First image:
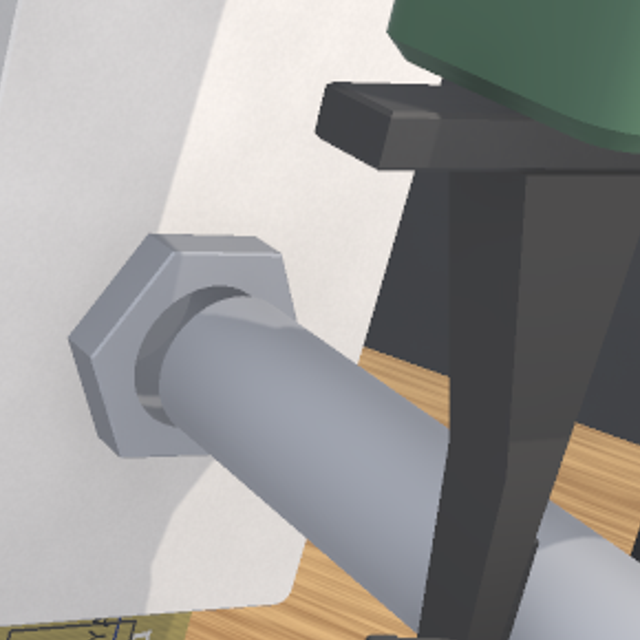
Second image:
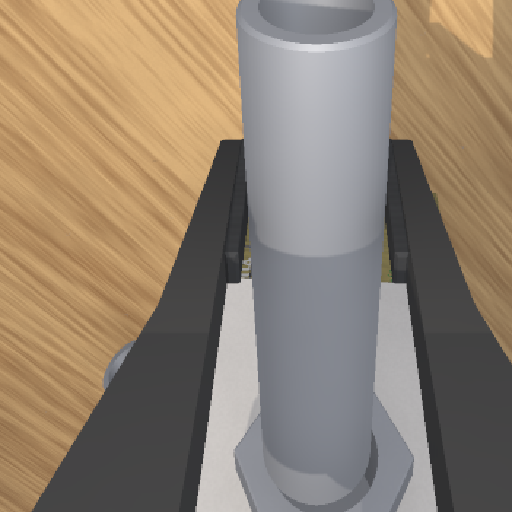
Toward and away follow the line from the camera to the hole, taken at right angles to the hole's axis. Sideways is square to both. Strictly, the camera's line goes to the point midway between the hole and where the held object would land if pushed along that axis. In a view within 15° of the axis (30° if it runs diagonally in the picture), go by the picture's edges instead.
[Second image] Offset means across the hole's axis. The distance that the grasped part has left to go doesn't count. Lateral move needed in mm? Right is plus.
1.6 mm

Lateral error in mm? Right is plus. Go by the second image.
-1.6 mm

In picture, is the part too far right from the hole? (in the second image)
No
